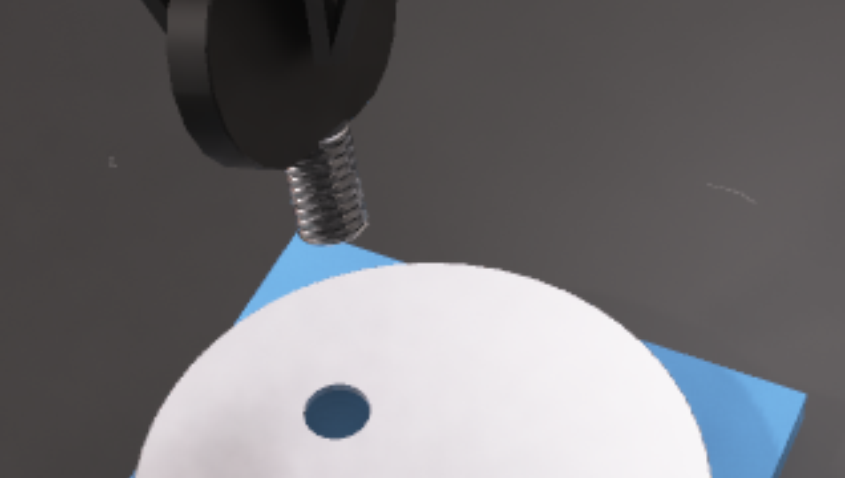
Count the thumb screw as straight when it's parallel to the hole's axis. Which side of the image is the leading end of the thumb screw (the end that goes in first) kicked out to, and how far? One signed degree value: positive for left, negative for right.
-3°
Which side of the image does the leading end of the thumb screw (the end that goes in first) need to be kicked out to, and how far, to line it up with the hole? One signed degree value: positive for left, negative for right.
3°
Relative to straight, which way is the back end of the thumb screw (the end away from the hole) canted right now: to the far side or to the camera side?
Far side
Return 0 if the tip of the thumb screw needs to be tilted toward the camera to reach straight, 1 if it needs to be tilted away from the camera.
1
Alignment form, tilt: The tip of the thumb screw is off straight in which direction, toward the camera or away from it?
The tip is off straight by 22° toward the camera.
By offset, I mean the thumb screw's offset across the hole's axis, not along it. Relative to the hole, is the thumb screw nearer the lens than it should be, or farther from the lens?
Farther
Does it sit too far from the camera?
Yes.
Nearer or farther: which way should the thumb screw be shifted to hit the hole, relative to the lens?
Nearer
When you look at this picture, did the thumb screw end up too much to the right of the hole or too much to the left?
right
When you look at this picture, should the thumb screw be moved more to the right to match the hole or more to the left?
left
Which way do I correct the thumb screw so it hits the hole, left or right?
left
